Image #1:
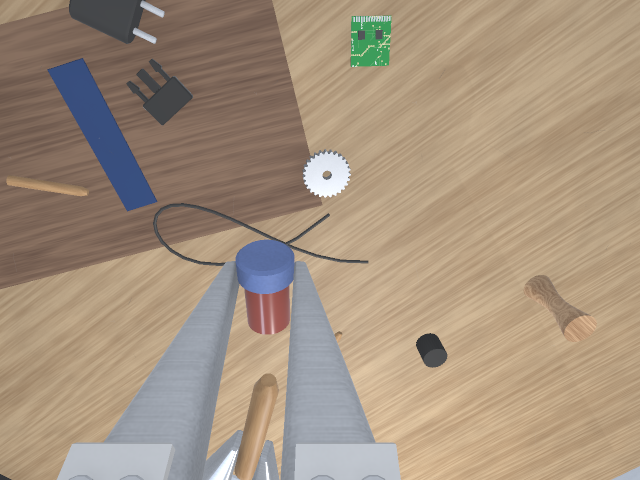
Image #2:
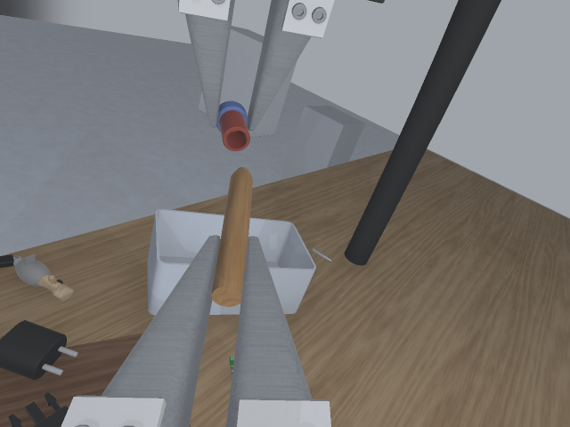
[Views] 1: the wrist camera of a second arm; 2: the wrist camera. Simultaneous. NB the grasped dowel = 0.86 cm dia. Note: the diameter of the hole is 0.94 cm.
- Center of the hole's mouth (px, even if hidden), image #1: (269, 319)
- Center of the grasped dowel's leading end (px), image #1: (268, 379)
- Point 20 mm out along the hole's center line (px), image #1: (271, 363)
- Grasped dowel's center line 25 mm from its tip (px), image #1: (257, 422)
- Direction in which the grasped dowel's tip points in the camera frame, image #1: [0.23, -0.80, -0.56]
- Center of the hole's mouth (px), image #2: (236, 139)
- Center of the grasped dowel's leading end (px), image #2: (242, 172)
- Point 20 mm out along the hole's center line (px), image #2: (242, 164)
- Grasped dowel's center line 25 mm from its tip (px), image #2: (237, 213)
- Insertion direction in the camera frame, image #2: [-0.22, -0.65, 0.73]
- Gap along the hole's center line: 27 mm
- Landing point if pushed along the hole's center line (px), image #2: (234, 137)
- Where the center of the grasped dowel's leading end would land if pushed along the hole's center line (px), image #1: (264, 321)

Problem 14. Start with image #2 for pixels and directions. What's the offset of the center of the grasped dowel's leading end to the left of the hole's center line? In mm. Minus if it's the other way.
1

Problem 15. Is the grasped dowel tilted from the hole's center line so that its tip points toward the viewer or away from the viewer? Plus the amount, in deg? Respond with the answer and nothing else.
4 degrees away

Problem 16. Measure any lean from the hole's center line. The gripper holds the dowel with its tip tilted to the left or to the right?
The tip is tilted to the right.

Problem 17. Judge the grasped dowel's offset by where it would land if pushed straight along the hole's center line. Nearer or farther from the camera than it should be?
nearer

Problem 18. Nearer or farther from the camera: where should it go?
farther

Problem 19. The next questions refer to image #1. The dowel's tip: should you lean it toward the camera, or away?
away

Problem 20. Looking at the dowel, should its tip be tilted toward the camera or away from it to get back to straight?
away
